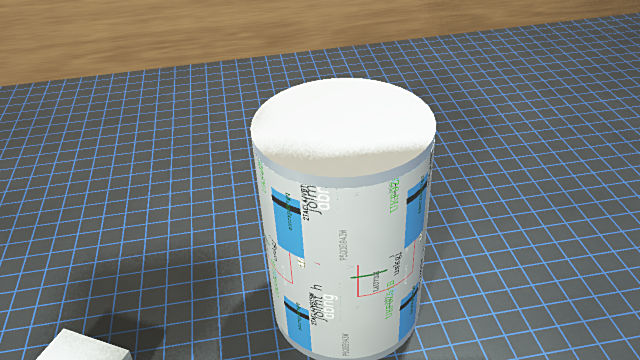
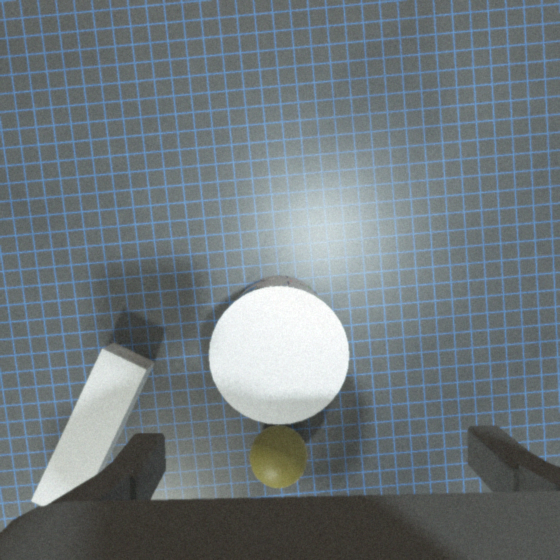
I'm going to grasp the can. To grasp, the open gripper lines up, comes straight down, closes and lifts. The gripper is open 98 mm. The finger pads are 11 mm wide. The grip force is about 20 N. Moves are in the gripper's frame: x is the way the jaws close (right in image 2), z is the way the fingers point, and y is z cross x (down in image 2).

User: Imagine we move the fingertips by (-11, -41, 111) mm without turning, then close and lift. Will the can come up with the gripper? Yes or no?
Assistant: No
